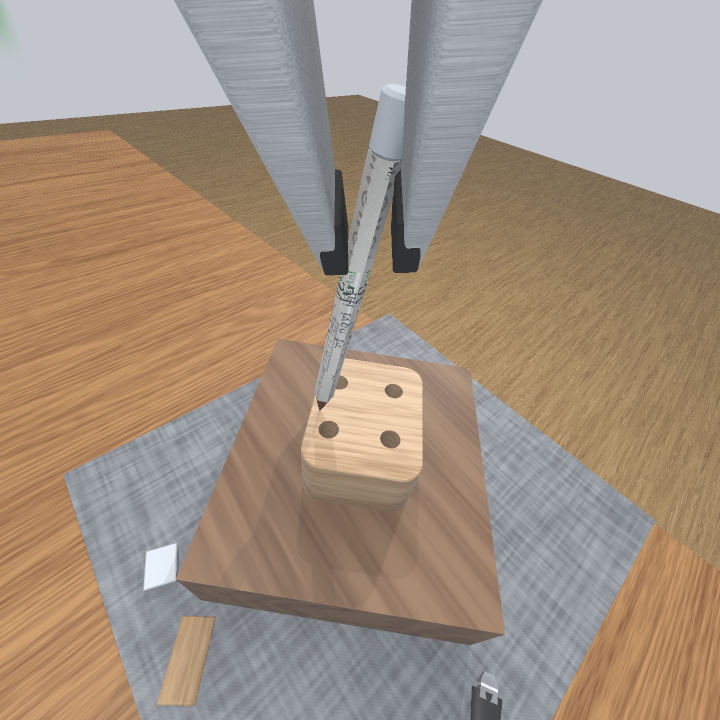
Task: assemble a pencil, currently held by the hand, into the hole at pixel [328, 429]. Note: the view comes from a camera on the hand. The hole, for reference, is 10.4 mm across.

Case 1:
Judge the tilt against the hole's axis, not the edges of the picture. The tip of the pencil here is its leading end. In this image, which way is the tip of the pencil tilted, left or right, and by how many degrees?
Left, 7.2 degrees
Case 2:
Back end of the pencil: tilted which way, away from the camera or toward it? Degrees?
Toward the camera, 3.3°
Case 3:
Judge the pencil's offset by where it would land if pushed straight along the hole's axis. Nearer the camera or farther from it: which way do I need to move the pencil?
Nearer the camera.
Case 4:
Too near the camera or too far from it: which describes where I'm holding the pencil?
Too far from it.
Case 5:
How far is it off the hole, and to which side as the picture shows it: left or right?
5 mm to the left
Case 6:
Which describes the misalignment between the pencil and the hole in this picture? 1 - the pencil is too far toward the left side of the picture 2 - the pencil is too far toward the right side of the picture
1
